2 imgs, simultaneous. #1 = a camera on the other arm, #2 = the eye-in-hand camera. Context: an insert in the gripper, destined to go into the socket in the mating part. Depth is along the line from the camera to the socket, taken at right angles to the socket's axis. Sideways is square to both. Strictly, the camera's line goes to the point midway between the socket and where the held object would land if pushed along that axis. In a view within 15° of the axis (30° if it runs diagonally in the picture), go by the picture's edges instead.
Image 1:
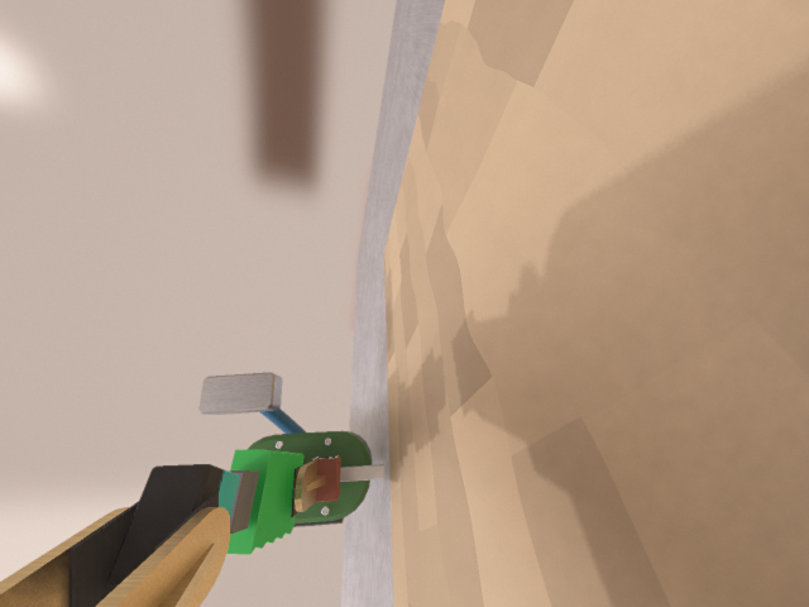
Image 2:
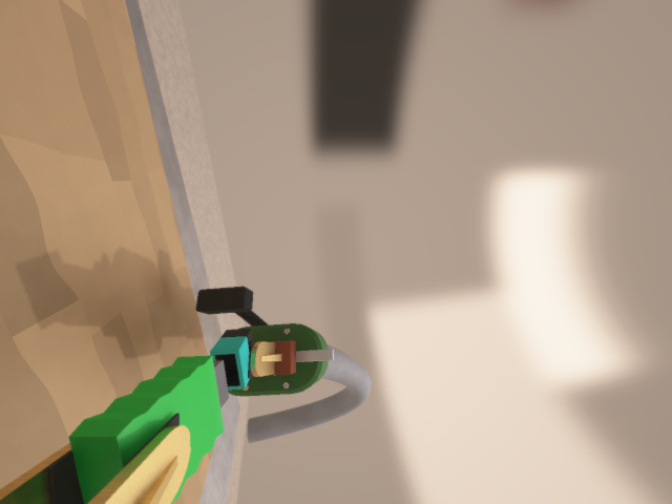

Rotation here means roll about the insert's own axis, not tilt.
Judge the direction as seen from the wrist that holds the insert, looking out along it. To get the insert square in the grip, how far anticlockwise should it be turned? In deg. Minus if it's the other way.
-4
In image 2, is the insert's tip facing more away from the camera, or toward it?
Away
